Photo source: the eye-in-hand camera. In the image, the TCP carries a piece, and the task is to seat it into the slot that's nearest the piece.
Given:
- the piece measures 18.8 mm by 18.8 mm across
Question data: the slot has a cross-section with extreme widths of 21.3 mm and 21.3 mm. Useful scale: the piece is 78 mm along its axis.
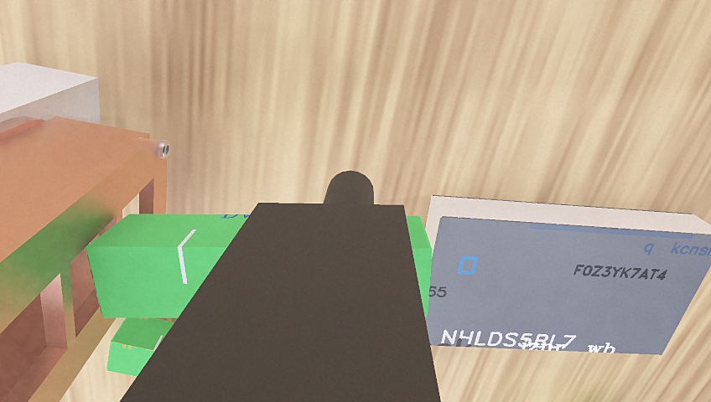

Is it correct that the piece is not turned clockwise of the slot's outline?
No
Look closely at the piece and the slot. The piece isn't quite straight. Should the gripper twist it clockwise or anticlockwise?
anticlockwise
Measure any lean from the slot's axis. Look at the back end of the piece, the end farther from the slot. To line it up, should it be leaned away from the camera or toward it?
Away
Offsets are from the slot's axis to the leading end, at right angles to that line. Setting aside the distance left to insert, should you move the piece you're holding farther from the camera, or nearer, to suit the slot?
Nearer
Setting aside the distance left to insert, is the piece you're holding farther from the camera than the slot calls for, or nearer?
Farther
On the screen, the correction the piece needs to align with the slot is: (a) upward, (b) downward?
(b) downward
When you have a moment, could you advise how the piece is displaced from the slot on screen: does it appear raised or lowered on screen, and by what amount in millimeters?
Raised, 3.1 mm
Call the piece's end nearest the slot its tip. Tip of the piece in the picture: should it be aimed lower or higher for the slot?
higher
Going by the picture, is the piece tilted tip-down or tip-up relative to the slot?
tip-down
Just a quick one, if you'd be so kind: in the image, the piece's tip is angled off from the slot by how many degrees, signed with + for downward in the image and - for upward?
+8°
